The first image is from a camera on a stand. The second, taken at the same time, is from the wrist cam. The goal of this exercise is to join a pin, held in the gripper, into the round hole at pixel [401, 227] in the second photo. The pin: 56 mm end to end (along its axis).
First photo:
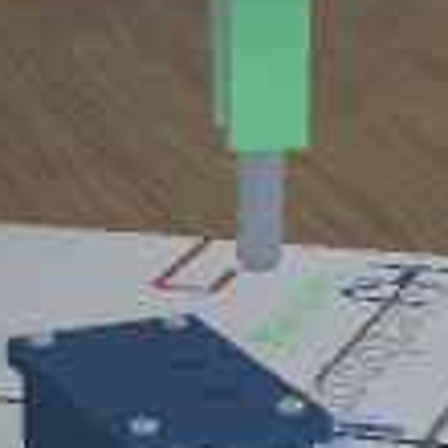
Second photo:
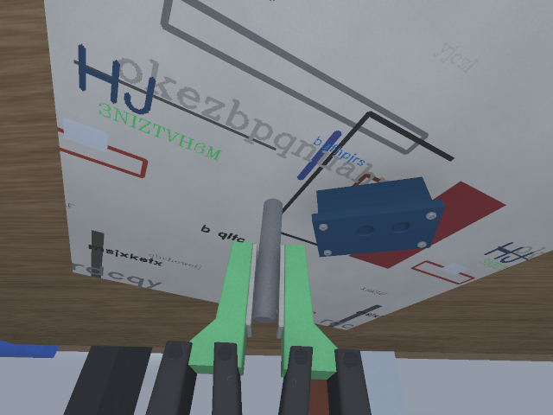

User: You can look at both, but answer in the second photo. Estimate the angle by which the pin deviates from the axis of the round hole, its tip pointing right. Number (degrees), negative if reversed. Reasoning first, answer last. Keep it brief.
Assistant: Tip at [273, 202]
50 mm back along its center line: [265, 303]
If it were straight, that would be at [268, 304]
The difference has a component of 2.3 px left
At about 2.59 px/mm, that's 2.3 / 2.59 = 0.9 mm
Its tail end leans asin(0.9 / 50) = 1° that way, so its tip points right
=> 1
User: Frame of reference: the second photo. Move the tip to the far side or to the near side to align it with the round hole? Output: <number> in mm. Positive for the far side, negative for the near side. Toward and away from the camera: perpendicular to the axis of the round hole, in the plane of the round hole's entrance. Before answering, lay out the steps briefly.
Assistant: The second photo: tip at [273, 202], round hole at [401, 227]
The first photo: tip at [259, 267], round hole at [215, 392]
Let g be the gap along the axis, d the offset away from the second photo's camera, and s the offset to the right in the second photo
s ≈ -61.1 mm
In the second photo it looks -25.4 mm out along the axis: 0.84 g + 0.53 d + 0.12 s = -25.4
In the first photo it looks 9.0 mm across the axis (right is positive): -0.91 d + 0.42 s = 9.0
Solving: g = 2.5 mm, d = -38.1 mm
=> 38.1
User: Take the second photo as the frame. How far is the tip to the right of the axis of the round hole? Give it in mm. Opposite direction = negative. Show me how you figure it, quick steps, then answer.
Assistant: Tip at [273, 202], round hole at [401, 227]
Gap along the axis ≈ 2.4 mm
Pushed straight in, it lands at [273, 199]
Its miss has a component of 121.7 px left
Scale that way ≈ 1.99 px/mm
Offset = 121.7 / 1.99 = 61.2 mm
=> -61.2
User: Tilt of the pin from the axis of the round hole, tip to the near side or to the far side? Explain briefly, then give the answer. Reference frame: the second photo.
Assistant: Tip at [273, 202]
50 mm back along its center line: [265, 303]
If it were straight, that would be at [268, 304]
The difference has a component of 2.0 px to the near side
At about 1.25 px/mm, that's 2.0 / 1.25 = 1.6 mm
Its tail end leans asin(1.6 / 50) = 2° that way, so its tip points to the far side
=> Far side
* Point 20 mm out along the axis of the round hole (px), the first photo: [214, 287]
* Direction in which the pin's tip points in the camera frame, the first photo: [0.03, 0.95, 0.30]
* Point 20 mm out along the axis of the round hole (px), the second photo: [411, 260]
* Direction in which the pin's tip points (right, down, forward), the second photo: [0.06, -0.76, 0.65]
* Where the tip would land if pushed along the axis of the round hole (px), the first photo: [259, 278]
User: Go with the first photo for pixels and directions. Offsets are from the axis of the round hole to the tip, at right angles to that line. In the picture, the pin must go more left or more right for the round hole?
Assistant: More left
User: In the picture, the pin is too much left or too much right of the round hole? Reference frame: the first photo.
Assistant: Too much right
